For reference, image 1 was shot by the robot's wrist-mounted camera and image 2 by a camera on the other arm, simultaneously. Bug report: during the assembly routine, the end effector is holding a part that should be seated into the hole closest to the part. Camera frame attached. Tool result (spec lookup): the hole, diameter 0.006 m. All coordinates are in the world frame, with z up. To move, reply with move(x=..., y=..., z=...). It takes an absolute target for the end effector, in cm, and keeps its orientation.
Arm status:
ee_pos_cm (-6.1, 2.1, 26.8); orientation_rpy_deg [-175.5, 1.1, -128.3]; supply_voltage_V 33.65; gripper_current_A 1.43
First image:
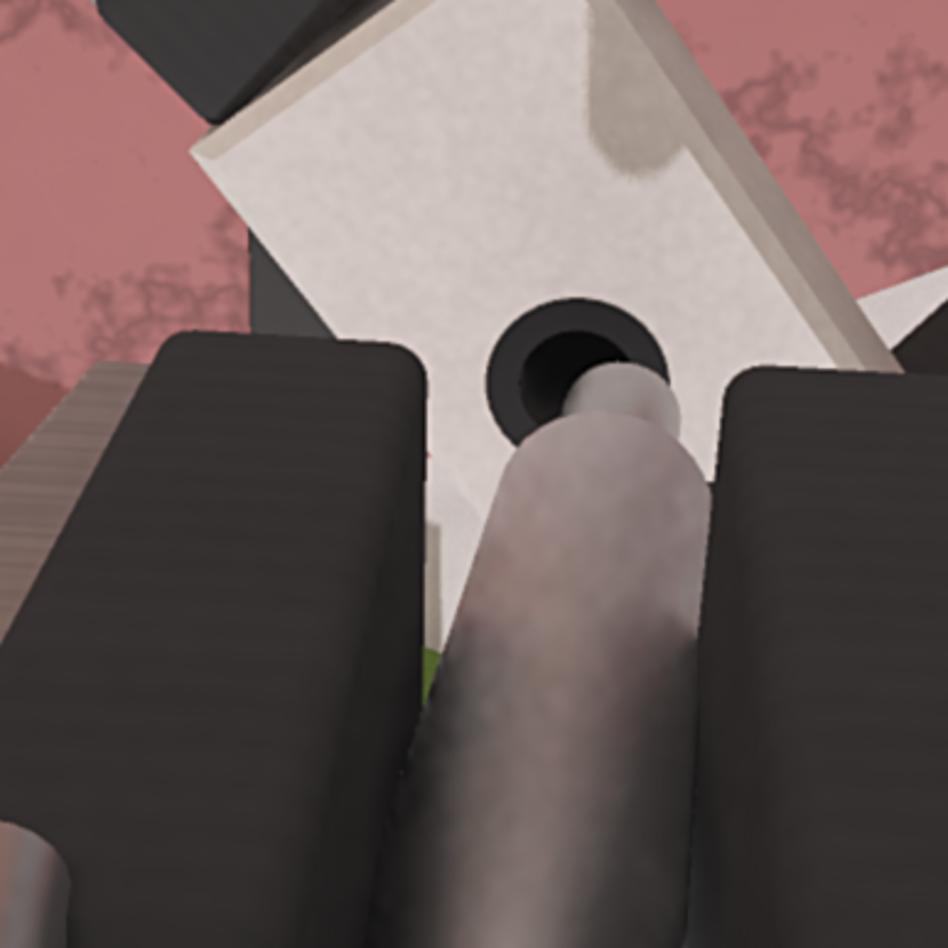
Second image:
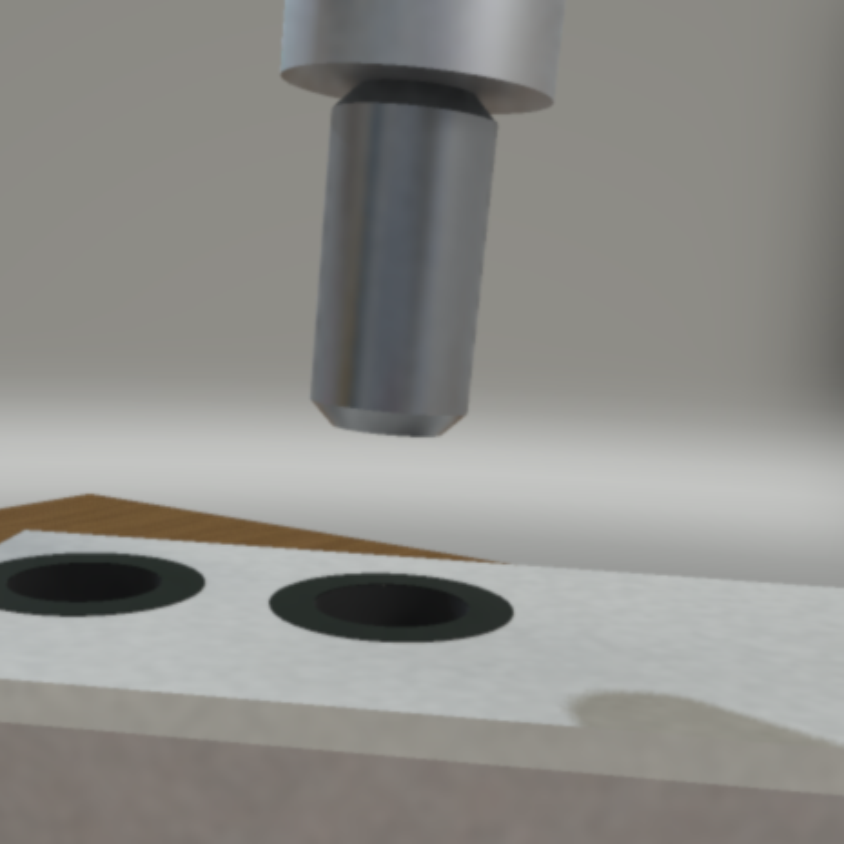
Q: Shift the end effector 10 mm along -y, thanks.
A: move(x=-6.1, y=1.1, z=26.8)
